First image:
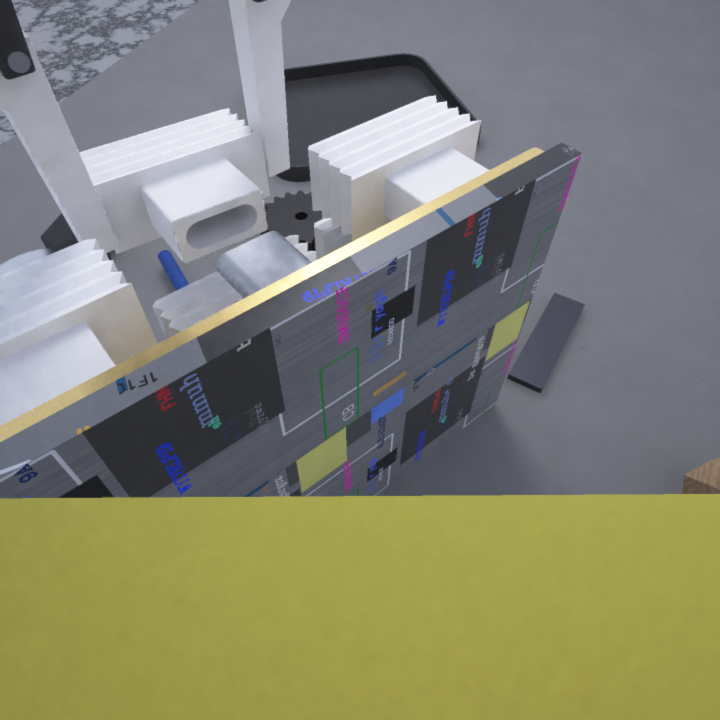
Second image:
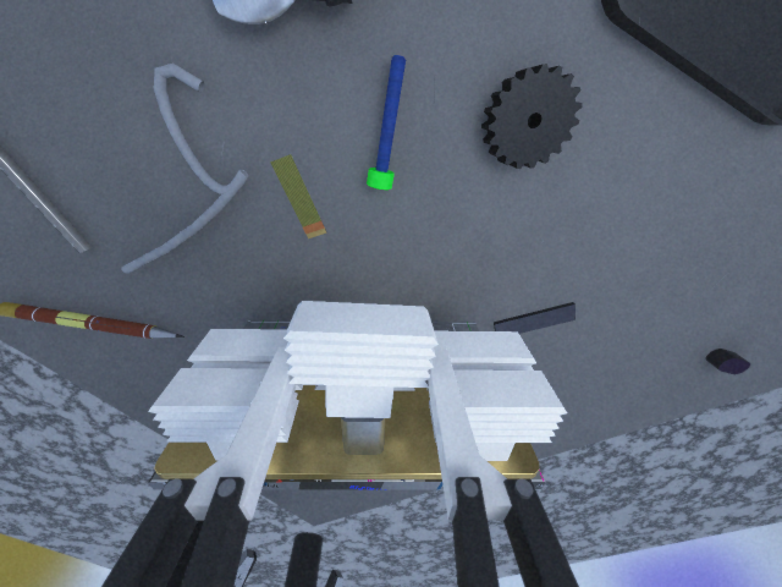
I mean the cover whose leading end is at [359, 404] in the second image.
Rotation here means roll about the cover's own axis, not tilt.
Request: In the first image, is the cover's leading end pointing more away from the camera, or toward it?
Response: toward
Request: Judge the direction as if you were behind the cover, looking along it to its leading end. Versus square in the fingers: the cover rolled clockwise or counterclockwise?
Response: counterclockwise
